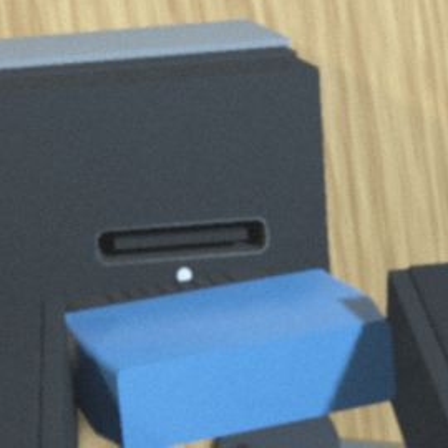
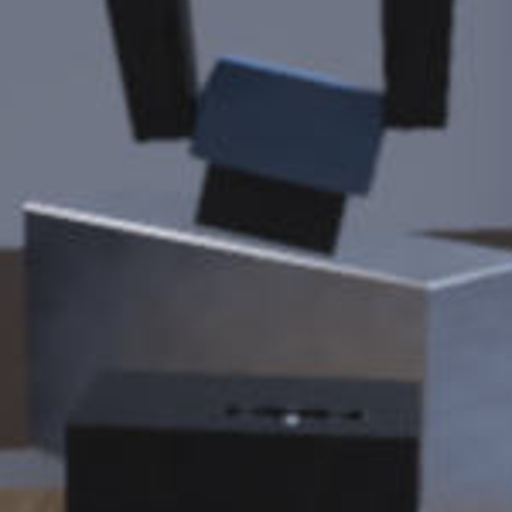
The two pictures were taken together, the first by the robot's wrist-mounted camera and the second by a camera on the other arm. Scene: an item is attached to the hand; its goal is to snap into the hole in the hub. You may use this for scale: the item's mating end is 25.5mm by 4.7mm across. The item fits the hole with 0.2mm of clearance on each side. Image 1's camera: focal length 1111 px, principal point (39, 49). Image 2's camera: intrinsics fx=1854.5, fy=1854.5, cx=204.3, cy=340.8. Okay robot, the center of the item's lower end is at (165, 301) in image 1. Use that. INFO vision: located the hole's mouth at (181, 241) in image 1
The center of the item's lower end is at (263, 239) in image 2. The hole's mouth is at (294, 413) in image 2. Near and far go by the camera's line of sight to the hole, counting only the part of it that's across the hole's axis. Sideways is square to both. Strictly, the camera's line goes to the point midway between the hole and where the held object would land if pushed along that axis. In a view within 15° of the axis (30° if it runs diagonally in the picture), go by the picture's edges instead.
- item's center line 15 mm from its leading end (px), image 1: (207, 338)
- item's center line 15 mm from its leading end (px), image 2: (283, 157)
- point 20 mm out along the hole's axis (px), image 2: (295, 305)
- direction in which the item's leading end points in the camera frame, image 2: [-0.22, 0.95, 0.24]
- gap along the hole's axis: 31.3 mm
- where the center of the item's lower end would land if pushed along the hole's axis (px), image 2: (262, 409)
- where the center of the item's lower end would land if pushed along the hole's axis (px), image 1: (142, 232)
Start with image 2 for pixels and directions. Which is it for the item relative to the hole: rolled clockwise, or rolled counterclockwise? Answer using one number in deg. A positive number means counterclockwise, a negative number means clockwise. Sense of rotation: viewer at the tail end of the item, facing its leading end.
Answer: +1
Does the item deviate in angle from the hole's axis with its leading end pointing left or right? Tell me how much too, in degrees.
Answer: 12° left
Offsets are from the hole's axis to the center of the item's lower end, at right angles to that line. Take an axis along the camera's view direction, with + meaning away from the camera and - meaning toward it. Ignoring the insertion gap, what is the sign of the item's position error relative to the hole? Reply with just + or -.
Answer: +
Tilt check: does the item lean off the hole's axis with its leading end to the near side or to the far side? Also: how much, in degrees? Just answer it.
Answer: 1° to the near side
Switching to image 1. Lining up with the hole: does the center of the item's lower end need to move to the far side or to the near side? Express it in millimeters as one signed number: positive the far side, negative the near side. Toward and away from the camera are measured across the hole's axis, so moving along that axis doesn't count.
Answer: +3.5
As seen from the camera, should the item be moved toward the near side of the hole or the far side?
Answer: far
